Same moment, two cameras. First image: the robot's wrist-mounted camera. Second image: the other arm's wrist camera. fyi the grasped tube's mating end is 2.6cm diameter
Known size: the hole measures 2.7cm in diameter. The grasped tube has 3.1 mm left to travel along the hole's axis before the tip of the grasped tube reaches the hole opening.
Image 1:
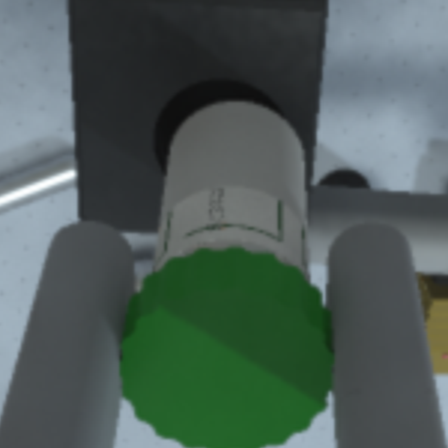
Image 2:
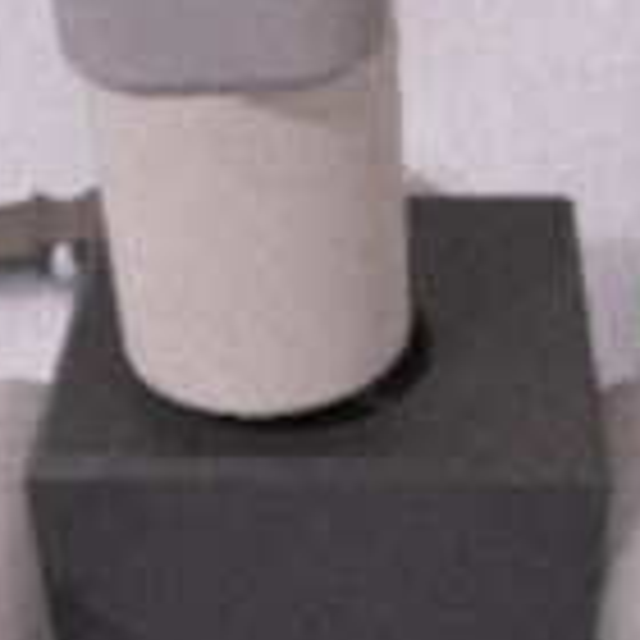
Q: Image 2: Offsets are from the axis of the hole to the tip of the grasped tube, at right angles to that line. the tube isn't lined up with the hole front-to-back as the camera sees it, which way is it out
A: forward, toward the camera
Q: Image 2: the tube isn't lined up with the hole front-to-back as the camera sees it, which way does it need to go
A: back, away from the camera
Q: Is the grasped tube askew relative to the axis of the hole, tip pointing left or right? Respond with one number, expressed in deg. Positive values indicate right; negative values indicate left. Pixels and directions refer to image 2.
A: +2.0
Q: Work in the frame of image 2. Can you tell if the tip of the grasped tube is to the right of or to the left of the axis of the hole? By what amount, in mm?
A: 2.1 mm left
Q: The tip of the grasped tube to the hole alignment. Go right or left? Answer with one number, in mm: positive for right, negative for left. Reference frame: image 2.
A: +2.1
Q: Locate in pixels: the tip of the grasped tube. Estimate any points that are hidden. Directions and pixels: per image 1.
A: (236,160)
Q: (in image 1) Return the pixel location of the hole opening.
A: (222,143)
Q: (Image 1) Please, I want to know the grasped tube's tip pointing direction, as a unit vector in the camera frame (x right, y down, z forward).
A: [-0.01, -0.62, 0.78]
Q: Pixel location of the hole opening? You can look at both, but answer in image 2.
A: (291,343)
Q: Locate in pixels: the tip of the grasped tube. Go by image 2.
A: (268,334)
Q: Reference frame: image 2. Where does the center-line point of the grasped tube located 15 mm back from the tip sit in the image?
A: (254,193)
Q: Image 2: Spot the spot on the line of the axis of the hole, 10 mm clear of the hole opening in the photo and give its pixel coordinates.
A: (287,254)
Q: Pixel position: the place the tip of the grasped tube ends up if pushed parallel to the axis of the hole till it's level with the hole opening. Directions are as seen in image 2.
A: (270,361)
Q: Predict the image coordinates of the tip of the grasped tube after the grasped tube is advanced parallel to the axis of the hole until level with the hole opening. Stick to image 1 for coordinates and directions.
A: (237,153)
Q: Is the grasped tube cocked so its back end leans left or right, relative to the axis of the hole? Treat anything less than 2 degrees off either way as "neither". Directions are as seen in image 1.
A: neither
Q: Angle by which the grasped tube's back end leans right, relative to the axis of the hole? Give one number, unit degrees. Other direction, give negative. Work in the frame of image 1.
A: -0.1
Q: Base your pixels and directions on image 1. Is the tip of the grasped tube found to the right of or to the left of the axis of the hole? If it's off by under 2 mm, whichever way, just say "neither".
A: Right
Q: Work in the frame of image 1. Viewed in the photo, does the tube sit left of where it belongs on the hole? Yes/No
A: No
